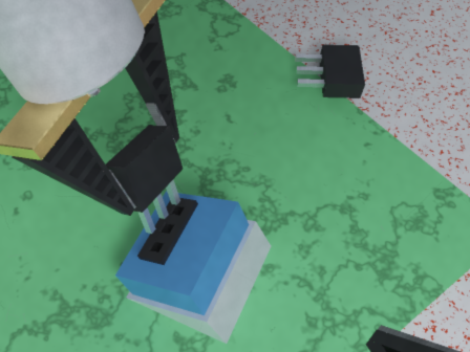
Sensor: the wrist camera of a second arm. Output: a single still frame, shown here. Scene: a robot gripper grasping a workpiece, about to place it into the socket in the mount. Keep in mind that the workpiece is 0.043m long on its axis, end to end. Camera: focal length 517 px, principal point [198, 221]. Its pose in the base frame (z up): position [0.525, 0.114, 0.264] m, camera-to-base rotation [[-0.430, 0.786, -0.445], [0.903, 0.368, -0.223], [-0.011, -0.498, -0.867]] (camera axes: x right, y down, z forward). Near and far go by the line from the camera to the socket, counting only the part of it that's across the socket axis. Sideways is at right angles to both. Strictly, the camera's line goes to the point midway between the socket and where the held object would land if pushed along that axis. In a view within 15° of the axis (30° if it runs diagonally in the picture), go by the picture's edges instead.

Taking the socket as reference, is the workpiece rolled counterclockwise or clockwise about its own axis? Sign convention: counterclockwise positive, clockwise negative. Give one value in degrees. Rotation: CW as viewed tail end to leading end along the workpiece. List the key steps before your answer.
Across its leading end, its midline runs from [149, 233] to [177, 200]
Matched to the socket, that would run from [149, 233] to [177, 200]
So it's rolled about 0°
Final answer: 0

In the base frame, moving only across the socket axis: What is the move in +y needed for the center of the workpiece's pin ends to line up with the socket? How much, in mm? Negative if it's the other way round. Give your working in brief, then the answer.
Move right ≈ -1.9 mm, along [-0.82, 0.53, 0.22]
Move away from the camera ≈ -3.2 mm, along [-0.58, -0.76, -0.31]
y: -1.9 × 0.53 + -3.2 × -0.76 = 1.4 mm
Final answer: 1.4

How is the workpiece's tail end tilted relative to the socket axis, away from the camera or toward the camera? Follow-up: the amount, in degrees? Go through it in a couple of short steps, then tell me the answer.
If it were straight, the workpiece would be seen about 47° from end-on
It's seen about 56° from end-on
Its tail end leans 56 - 47 = 9° away from the camera, so its leading end points toward the camera
Final answer: away, 9°

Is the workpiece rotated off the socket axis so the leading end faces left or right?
left

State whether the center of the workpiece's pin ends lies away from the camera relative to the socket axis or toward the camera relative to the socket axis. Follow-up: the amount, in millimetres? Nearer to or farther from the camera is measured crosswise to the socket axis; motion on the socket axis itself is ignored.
away, 3.2 mm

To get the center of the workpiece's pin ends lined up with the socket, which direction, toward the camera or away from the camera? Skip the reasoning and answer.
toward

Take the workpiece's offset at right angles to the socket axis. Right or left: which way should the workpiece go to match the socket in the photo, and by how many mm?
Left, 1.9 mm

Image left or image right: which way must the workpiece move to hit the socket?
Image left

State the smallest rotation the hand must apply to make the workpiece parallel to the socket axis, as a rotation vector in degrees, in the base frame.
[0, 13, 5]

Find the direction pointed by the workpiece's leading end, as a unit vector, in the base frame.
[0.24, 0.38, -0.90]
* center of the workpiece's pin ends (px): [163, 216]
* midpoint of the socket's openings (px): [167, 227]
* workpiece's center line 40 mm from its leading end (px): [139, 150]
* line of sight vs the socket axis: 46°
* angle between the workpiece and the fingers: 14°
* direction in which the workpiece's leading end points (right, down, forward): [0.25, 0.77, 0.59]
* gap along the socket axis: 5.0 mm
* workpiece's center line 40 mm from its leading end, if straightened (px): [129, 163]
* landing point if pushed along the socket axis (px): [167, 222]
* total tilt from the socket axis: 14°
